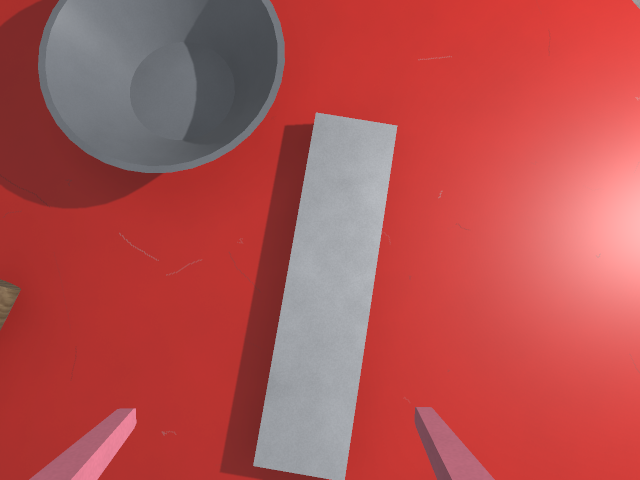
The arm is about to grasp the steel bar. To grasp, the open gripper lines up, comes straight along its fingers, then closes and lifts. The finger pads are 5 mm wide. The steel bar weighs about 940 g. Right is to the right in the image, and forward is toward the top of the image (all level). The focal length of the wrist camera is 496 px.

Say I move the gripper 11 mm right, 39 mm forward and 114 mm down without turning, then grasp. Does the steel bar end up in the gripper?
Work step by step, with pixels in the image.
Open fingertips: (245, 289) and (388, 289)
Their height above the table: 20 mm
Way in: clear.
Between the pads: nothing. They close 4 mm short of it.
Answer: No.

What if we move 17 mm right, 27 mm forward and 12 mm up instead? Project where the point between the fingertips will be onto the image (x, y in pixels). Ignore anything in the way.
(342, 307)

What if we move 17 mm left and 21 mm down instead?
(223, 401)

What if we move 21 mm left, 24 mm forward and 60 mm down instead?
(234, 320)

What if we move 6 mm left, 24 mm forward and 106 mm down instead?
(282, 320)

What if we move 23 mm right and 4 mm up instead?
(365, 417)

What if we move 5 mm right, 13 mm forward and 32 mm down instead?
(300, 355)

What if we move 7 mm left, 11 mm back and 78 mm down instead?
(272, 407)

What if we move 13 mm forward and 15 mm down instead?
(280, 358)
